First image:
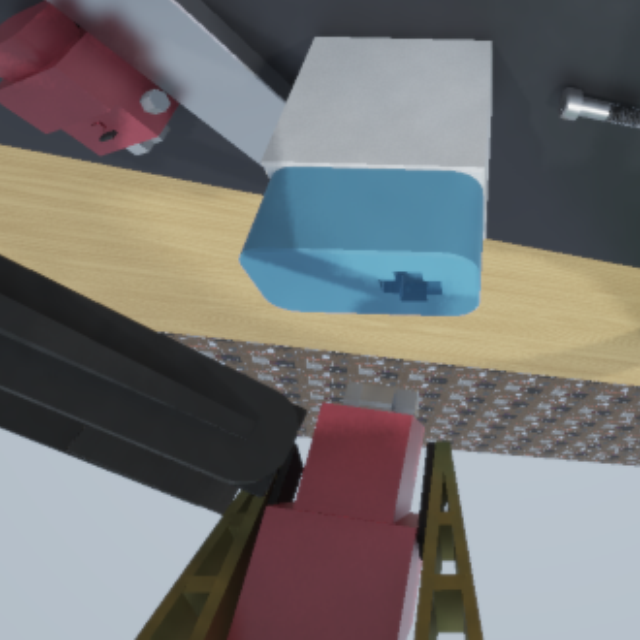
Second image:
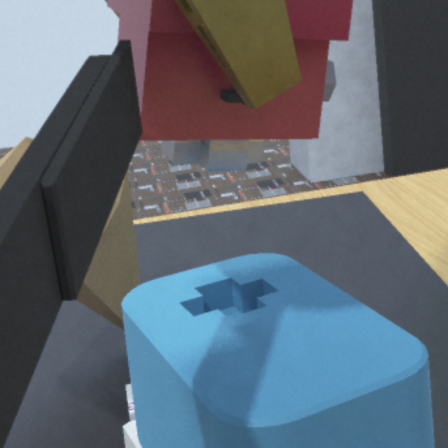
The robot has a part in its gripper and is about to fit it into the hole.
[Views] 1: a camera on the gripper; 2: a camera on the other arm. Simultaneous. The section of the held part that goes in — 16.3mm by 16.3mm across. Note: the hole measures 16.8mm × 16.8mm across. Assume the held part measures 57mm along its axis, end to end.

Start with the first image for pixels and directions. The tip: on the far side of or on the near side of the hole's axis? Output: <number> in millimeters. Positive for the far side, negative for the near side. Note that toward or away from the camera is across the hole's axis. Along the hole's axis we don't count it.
-1
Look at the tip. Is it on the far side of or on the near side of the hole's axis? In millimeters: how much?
1 mm to the near side
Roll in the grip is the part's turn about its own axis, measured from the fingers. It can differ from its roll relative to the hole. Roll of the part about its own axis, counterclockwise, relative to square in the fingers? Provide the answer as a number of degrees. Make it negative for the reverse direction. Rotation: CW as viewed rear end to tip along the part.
-2
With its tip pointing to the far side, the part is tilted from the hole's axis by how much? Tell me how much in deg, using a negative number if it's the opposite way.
-11
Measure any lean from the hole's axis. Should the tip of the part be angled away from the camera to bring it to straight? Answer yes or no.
yes
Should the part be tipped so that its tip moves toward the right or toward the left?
Its tip should move toward the left.
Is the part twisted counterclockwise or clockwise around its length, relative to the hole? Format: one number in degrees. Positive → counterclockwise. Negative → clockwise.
-2
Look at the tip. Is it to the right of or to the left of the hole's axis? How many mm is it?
3 mm left
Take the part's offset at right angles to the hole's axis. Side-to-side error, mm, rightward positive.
-3 mm
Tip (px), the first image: [385, 388]
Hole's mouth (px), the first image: [411, 287]
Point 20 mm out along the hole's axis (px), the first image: [400, 360]
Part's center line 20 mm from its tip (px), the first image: [364, 487]
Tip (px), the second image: [211, 158]
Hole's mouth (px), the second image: [229, 296]
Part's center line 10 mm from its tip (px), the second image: [216, 103]
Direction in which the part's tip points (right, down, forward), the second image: [-0.12, 0.98, 0.14]
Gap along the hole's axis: 27 mm
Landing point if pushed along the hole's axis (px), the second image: [226, 303]
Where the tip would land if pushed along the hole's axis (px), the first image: [402, 284]
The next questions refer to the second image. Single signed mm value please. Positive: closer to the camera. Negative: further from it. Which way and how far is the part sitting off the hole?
3
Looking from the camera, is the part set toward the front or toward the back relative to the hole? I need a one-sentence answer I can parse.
It is set toward the front.
